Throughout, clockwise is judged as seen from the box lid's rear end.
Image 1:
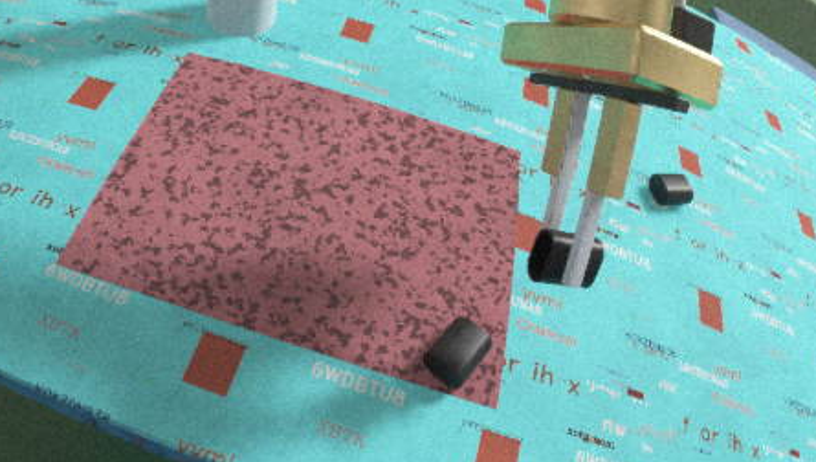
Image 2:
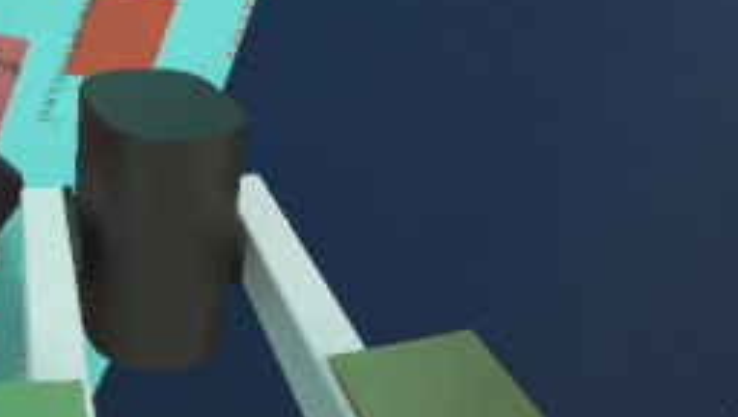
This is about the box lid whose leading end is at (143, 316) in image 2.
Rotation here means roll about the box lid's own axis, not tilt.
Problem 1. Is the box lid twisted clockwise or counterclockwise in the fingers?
counterclockwise
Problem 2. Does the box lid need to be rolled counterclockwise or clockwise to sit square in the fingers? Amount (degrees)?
clockwise, 10 degrees
